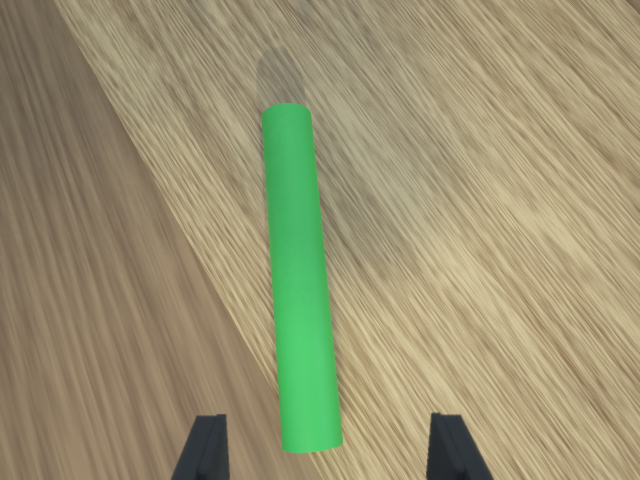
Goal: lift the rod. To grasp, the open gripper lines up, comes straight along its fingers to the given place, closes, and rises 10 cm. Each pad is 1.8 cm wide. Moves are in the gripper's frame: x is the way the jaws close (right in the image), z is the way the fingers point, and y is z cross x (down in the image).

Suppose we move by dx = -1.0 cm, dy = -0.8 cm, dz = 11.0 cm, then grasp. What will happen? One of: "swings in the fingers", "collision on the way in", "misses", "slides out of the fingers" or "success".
success

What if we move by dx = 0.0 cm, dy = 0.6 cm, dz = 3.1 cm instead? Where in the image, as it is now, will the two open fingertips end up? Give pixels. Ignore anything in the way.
(248, 390) and (400, 389)
